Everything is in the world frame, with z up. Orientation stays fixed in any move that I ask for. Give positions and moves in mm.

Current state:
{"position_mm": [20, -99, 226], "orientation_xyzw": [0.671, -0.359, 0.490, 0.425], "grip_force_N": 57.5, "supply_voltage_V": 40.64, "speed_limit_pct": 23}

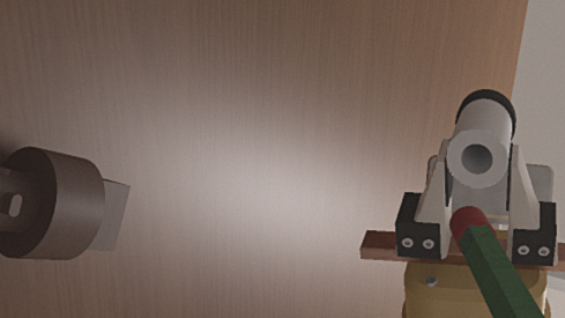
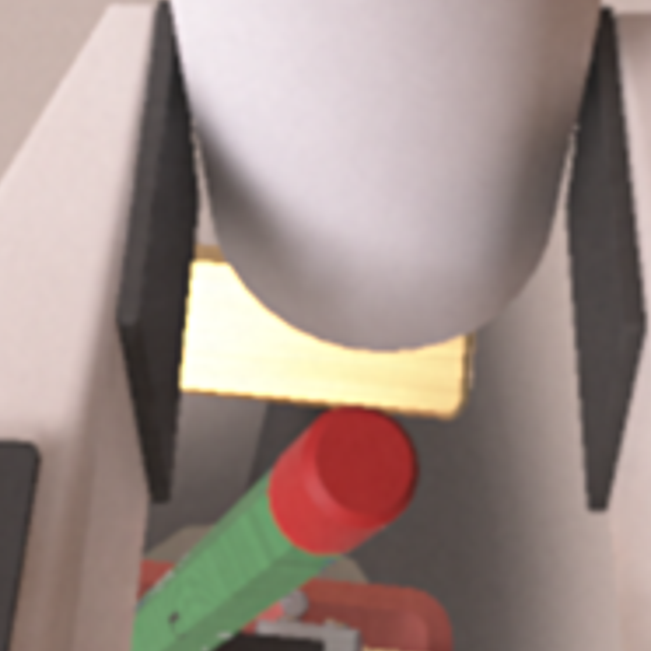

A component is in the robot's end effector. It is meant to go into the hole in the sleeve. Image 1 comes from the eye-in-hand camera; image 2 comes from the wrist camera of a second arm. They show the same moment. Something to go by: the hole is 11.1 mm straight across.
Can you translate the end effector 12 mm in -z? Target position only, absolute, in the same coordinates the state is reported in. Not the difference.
[20, -99, 214]

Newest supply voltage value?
40.64 V
